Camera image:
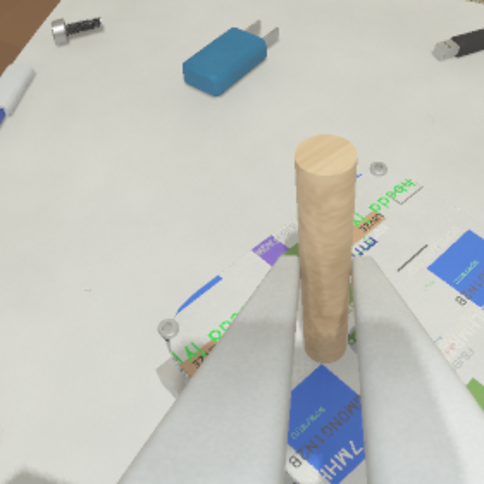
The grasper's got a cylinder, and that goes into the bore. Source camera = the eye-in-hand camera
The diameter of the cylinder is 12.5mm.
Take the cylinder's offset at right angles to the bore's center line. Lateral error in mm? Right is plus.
-13 mm
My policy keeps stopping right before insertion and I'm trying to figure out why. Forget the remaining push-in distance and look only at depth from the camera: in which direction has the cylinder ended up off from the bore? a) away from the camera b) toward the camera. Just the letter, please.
b
